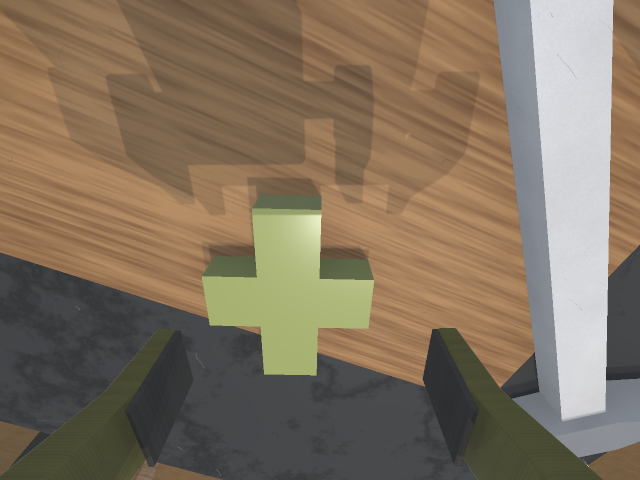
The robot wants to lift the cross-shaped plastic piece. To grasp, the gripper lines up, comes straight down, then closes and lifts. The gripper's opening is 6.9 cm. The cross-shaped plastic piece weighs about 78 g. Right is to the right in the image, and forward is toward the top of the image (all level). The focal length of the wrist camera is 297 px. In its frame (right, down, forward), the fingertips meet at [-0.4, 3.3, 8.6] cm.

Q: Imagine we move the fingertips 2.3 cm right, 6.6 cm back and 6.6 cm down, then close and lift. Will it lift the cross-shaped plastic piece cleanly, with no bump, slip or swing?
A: No.
